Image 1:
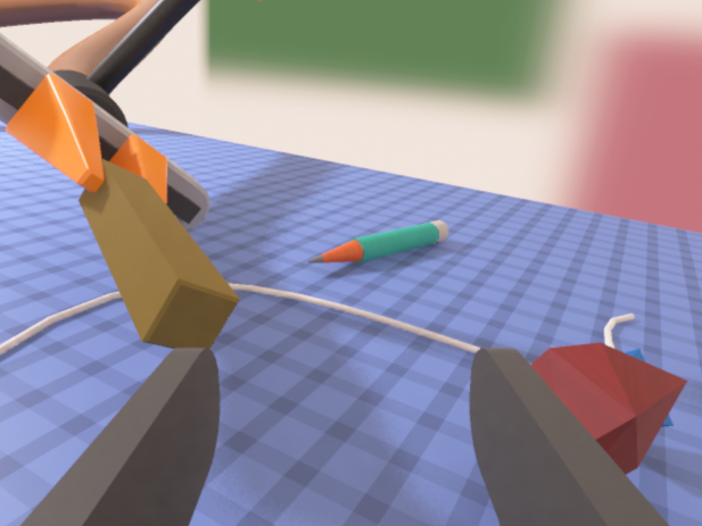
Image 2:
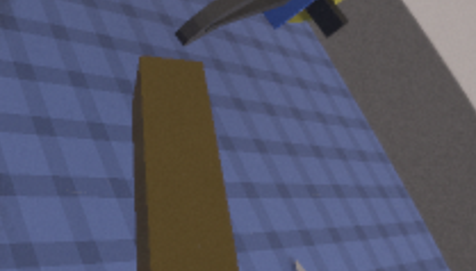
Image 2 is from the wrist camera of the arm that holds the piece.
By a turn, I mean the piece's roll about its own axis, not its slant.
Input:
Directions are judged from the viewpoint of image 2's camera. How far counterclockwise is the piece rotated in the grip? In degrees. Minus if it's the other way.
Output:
-10

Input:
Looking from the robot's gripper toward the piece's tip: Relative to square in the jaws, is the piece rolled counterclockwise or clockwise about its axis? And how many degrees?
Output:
10° clockwise

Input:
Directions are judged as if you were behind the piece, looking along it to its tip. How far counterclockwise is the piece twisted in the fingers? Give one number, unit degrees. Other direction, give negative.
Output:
-10

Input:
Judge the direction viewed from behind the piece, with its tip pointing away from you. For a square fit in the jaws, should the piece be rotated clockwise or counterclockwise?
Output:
Counterclockwise
